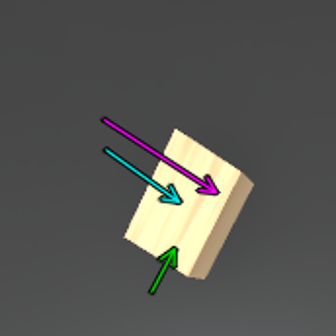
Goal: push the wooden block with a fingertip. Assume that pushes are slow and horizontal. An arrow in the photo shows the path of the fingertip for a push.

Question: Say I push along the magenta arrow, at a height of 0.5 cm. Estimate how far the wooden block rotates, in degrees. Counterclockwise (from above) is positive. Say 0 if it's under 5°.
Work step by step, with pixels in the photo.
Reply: The push goes from [104, 119] to [215, 192].
In the photo, it goes mostly right.
The center of mass is at [191, 209]. Projected to the push's height, it's at [196, 212].
The push's line passes above the center of mass.
Pushing right, above the center of mass, turns it clockwise.
Answer: -50
